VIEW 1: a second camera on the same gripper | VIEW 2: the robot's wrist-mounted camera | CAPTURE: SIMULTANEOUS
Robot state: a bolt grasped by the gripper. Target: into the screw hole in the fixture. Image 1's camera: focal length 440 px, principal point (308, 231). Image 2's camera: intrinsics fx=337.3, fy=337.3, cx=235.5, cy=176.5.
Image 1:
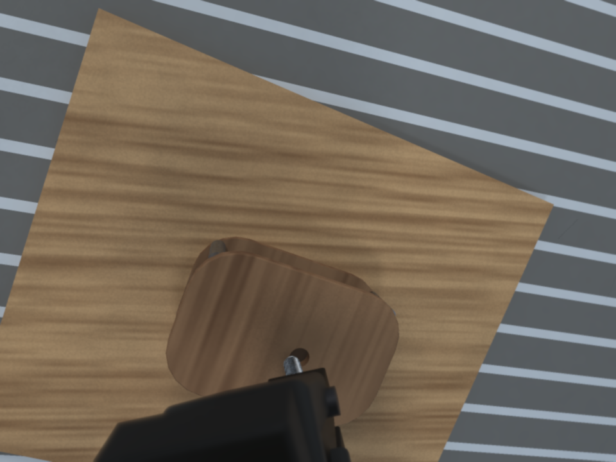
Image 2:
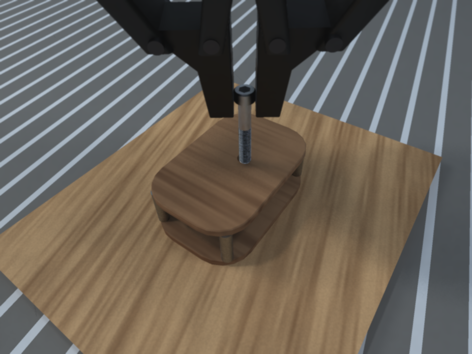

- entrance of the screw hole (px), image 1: (299, 357)
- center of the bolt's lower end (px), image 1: (291, 363)
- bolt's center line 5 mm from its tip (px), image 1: (293, 371)
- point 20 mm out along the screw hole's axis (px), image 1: (311, 393)
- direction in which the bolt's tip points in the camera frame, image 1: [-0.17, -0.18, 0.97]
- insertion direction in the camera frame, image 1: [-0.17, -0.18, 0.97]
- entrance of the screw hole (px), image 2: (244, 158)
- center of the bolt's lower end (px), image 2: (245, 160)
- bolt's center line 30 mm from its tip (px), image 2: (244, 98)
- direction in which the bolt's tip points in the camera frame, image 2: [0.02, 0.69, 0.72]
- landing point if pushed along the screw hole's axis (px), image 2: (245, 162)
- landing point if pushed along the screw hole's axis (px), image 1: (290, 361)
